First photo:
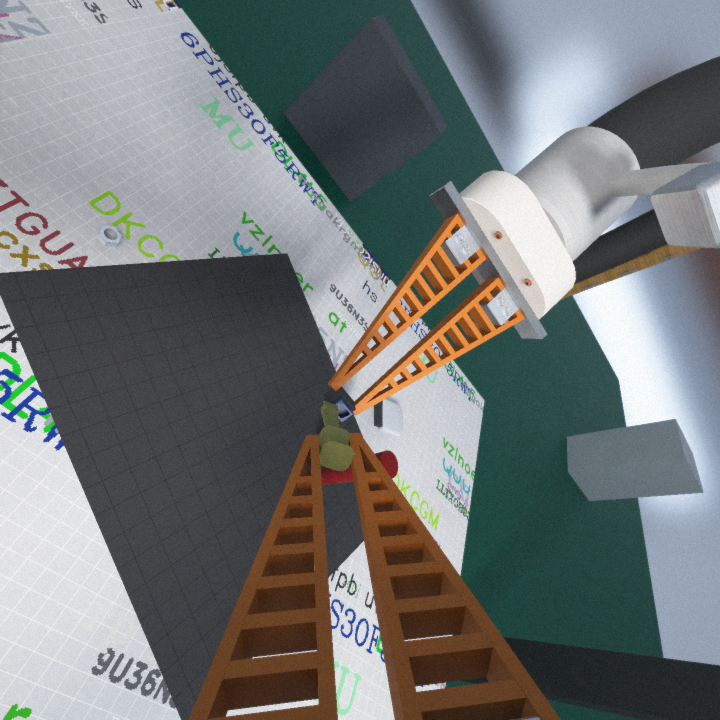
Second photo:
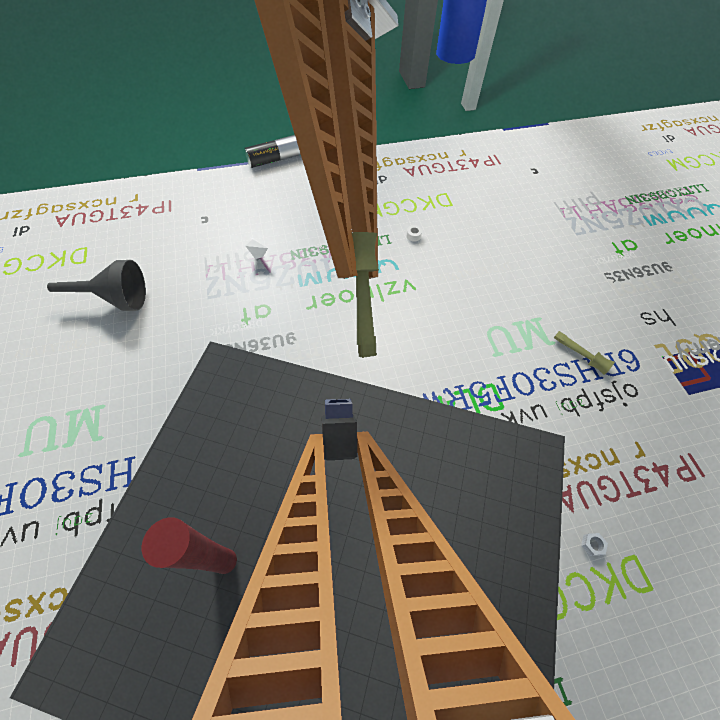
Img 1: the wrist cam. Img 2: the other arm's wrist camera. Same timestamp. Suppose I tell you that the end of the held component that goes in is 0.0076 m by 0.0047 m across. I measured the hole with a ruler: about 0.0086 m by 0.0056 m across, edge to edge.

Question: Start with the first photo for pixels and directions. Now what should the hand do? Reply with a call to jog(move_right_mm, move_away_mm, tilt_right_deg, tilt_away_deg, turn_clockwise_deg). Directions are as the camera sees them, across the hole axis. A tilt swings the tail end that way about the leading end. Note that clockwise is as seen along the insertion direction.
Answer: jog(6.1, 10.6, -1, -2, 30)

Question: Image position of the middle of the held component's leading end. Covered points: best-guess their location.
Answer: (328,406)

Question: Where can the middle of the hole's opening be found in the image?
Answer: (341,411)

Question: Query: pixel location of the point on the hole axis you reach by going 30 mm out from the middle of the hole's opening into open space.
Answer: (345,434)

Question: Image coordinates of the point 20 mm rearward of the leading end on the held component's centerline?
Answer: (331,424)

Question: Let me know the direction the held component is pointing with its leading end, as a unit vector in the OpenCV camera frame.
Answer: [-0.13, -0.27, 0.95]

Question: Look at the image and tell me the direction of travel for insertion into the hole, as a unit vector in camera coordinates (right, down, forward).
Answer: [-0.11, -0.25, 0.96]

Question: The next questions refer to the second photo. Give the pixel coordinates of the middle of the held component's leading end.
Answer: (366,356)

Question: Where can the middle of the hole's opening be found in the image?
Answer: (338,401)

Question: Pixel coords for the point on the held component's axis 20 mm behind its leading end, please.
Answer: (364,307)

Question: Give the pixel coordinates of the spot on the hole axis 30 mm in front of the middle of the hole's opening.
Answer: (336,329)

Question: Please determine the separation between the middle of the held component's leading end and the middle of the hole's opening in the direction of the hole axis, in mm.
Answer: 18.4

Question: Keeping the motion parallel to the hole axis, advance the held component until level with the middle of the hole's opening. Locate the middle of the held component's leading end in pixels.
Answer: (367,399)

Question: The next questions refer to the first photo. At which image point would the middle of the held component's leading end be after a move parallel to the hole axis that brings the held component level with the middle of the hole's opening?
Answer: (327,394)
